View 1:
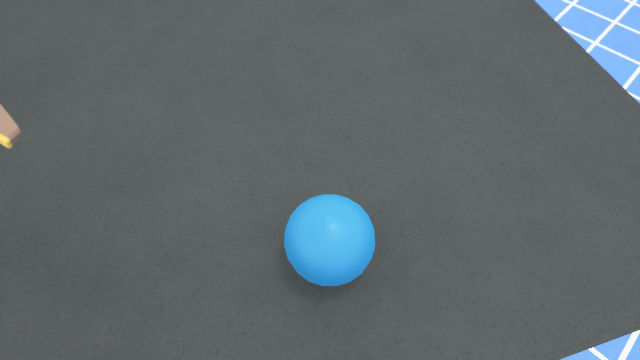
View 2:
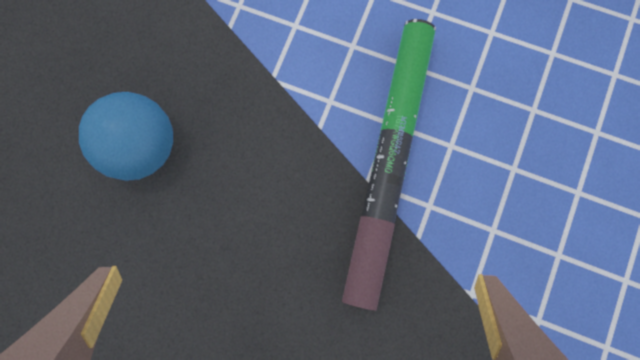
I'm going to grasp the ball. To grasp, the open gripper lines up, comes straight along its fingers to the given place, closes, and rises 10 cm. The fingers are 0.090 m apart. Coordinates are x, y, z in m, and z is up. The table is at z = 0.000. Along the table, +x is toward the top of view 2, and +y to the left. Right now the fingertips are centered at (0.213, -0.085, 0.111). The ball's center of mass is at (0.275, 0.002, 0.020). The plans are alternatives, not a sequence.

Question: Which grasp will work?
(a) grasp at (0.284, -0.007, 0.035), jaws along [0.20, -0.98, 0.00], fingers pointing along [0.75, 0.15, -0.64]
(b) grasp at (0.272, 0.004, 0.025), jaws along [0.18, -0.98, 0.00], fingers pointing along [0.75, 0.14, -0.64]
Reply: (b)

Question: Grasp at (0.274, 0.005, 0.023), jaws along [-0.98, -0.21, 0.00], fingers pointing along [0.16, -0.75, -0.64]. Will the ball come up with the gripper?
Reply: Yes.

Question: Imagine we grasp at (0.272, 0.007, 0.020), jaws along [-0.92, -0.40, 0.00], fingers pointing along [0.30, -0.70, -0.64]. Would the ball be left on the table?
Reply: No.

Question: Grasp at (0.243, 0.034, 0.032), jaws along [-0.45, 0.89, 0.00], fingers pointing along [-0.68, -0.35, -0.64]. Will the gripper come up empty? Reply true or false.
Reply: true

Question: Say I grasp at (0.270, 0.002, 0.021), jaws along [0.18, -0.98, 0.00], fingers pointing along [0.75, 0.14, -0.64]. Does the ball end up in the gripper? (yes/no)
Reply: yes

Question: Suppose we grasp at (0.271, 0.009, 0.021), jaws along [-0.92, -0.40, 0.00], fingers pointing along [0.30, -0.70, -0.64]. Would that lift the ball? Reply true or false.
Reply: true
